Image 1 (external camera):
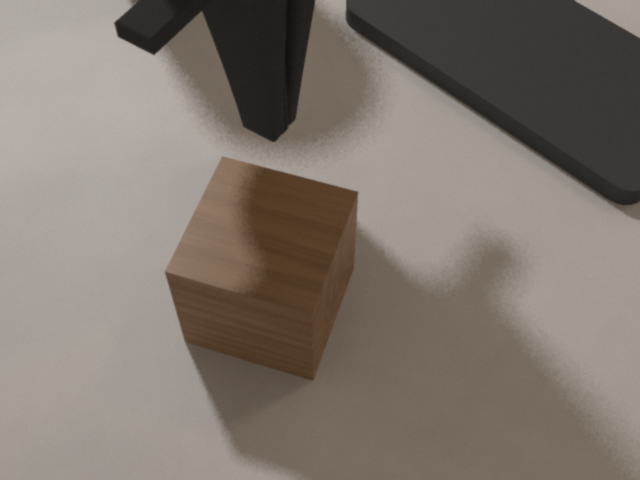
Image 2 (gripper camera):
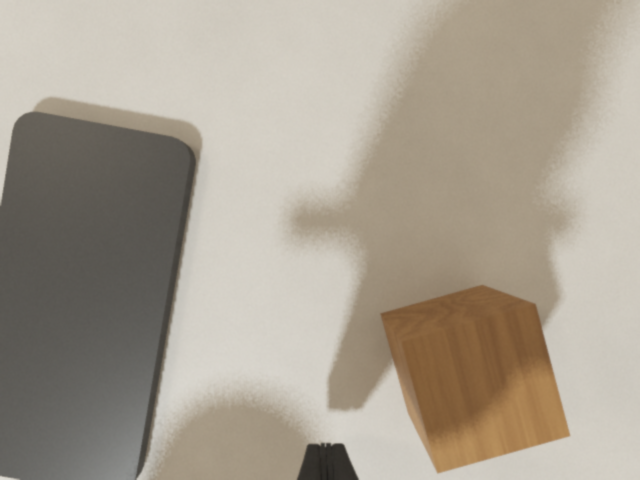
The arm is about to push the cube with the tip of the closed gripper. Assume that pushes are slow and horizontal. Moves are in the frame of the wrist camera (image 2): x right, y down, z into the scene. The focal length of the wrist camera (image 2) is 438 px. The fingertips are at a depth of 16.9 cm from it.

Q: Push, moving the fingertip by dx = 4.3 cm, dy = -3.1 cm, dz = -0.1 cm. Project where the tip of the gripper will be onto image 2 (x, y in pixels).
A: [438, 380]

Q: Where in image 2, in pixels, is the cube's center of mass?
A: [462, 366]

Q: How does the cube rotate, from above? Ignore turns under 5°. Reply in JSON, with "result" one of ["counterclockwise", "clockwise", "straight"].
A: {"result": "straight"}

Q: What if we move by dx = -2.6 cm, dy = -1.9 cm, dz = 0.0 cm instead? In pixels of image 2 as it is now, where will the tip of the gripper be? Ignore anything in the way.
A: [258, 411]
